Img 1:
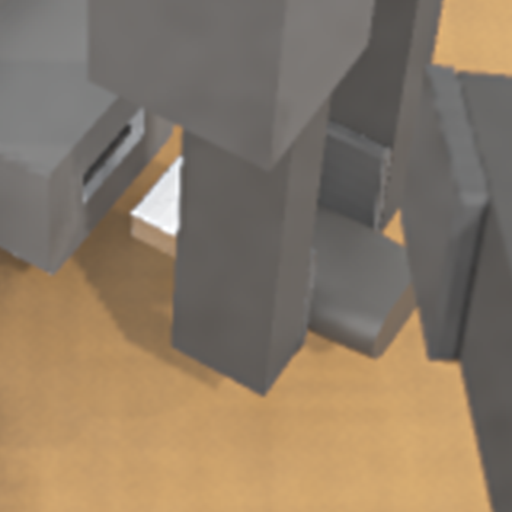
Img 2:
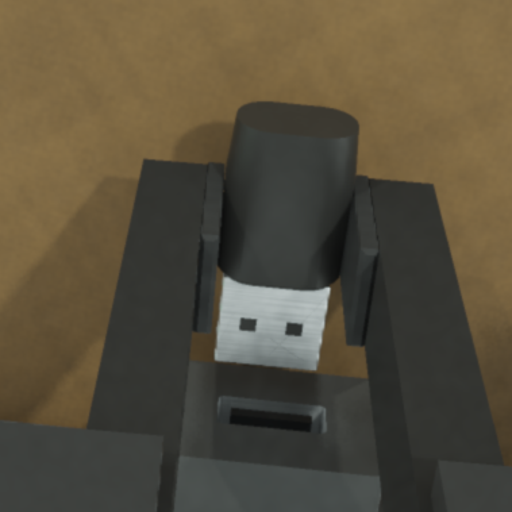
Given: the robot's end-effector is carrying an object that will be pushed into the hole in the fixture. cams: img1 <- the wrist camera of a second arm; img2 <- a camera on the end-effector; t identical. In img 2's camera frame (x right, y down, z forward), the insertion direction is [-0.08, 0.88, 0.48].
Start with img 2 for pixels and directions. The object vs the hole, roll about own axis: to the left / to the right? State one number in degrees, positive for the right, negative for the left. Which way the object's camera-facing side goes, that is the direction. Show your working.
Across its tip, its midline runs from (214, 350) to (316, 360)
Matched to the hole, that would run from (214, 349) to (316, 361)
So it's rolled about 1° to the right
So: 1
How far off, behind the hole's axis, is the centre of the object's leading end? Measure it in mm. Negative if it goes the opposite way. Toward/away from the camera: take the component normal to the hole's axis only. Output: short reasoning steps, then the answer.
Img 2: tip at (265, 355), hole at (271, 414)
Img 1: tip at (161, 189), hole at (113, 154)
Let g be the gap along the axis, d the offset away from img 2's camera, and s the offset to the right in img 2
s ≈ -1.6 mm
In img 2 it looks 6.7 mm out along the axis: 0.8 g + 0.61 d = 6.7
In img 1 it looks 1.1 mm across the axis (down is positive): 0.61 d + 0.79 s = 1.1
Solving: g = 5.4 mm, d = 3.9 mm
So: 3.9
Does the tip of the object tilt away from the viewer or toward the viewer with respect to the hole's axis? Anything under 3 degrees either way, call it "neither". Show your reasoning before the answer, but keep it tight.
Tip at (265, 355)
30 mm back along its center line: (296, 127)
If it were straight, that would be at (294, 124)
The difference has a component of 3.0 px toward the viewer
At about 3.91 px/mm, that's 3.0 / 3.91 = 0.8 mm
Its rear end leans asin(0.8 / 30) = 2° that way, so its tip points away from the viewer
So: neither
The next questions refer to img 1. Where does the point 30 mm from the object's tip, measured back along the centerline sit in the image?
(394, 306)
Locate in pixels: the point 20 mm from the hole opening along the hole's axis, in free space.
(267, 232)
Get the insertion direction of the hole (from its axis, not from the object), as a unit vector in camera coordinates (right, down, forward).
[-0.82, -0.42, 0.39]
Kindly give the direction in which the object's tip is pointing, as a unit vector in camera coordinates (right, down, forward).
[-0.82, -0.41, 0.41]
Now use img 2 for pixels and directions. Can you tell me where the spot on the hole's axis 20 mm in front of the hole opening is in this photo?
(290, 268)
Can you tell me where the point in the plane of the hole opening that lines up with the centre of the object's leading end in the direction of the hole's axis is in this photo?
(261, 393)
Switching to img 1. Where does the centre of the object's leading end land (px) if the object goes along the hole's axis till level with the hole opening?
(120, 168)
